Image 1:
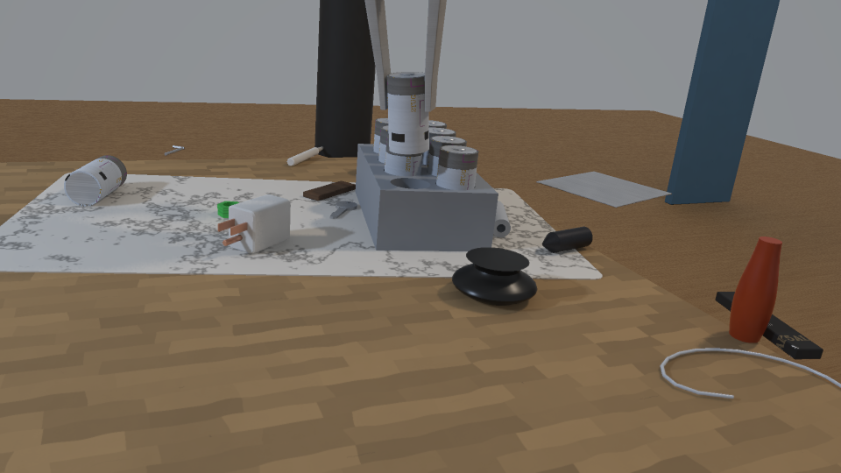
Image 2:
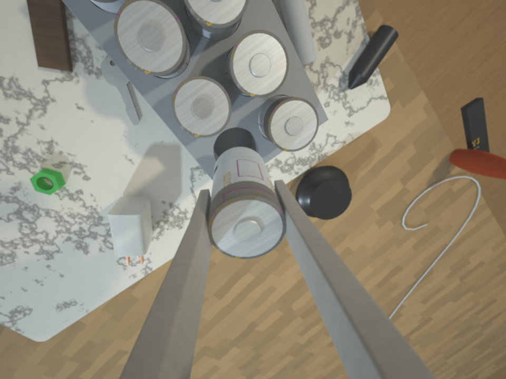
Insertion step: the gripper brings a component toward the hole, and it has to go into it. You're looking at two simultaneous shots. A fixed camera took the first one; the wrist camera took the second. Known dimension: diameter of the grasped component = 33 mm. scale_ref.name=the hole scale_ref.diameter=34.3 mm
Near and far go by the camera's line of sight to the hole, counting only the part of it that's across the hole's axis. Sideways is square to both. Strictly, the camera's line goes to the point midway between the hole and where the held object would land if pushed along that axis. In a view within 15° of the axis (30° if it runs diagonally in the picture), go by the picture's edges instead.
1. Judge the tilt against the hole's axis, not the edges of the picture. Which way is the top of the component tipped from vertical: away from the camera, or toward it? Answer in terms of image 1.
toward
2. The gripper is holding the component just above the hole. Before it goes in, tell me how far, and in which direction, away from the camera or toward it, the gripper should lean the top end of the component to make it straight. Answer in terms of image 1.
2.6 degrees, away from the camera
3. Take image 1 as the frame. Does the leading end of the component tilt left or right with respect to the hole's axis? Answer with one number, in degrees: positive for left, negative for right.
-5.8
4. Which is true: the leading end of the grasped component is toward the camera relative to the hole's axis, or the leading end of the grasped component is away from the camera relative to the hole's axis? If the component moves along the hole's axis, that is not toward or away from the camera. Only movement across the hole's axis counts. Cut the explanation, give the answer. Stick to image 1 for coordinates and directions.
toward
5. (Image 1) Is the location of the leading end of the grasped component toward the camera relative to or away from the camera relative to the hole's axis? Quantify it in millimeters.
toward, 5.1 mm
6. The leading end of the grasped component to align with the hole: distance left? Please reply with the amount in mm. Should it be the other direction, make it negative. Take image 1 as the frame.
-3.4
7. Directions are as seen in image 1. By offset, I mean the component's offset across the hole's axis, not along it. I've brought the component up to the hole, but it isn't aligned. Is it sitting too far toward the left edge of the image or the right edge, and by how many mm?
The left edge, 3.4 mm
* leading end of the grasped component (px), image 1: [409, 149]
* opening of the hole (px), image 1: [410, 183]
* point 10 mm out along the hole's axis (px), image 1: [411, 171]
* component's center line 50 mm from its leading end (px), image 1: [407, 88]
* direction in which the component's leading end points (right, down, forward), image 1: [0.02, 0.93, 0.37]
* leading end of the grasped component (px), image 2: [240, 171]
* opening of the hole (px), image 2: [236, 150]
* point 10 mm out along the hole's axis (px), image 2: [238, 154]
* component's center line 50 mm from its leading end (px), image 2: [245, 215]
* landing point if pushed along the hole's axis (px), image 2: [235, 158]
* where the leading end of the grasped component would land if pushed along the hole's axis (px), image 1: [406, 184]
